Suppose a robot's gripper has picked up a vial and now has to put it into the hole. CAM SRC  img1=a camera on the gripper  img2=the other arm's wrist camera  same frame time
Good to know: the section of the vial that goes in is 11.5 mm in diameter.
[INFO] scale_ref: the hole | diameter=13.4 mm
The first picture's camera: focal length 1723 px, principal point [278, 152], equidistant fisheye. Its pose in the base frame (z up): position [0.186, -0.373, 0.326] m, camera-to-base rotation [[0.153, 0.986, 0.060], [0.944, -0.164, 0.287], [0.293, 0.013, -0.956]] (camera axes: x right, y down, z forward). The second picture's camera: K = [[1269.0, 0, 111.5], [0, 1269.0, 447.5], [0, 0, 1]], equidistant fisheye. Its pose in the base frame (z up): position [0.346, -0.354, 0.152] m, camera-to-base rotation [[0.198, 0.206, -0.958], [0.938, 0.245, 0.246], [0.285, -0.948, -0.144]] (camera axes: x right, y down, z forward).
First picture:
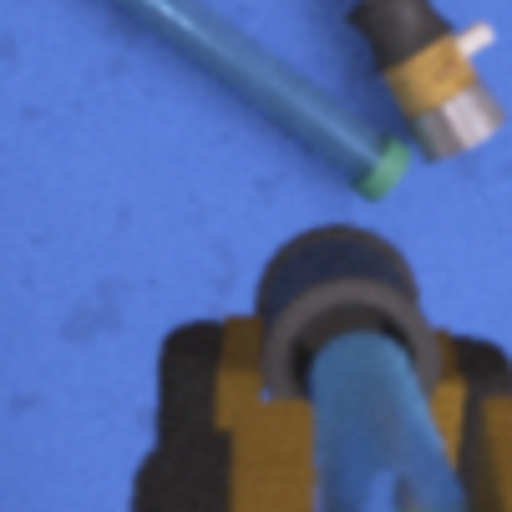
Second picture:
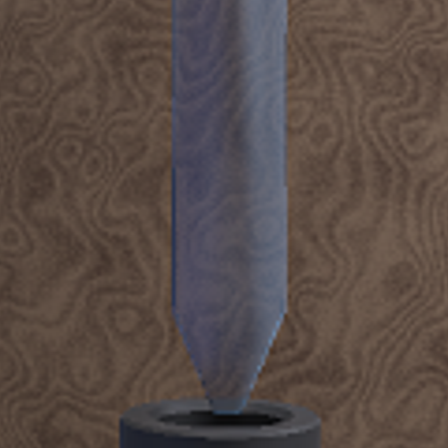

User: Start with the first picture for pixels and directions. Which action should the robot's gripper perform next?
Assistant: Move the vial 0.7 mm left. Then push it straight in.
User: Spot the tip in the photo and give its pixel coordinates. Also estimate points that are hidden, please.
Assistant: [357, 366]
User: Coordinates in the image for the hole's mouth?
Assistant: [351, 366]
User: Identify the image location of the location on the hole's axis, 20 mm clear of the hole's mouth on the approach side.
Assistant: [359, 401]
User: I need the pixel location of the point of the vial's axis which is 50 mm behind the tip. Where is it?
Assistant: [383, 472]
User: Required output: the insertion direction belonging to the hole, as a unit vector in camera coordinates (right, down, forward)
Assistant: [0.00, -0.06, 1.00]
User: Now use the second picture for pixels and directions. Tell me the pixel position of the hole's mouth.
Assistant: [220, 413]
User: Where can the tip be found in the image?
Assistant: [227, 412]
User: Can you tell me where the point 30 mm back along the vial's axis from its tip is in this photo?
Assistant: [228, 117]
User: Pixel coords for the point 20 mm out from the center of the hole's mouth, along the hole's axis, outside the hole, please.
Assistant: [222, 217]
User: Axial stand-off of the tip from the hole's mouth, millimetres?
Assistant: 0.2 mm
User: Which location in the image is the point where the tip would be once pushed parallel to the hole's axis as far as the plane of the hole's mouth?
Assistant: [227, 413]
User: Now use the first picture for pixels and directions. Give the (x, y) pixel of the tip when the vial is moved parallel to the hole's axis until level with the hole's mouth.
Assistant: [357, 366]
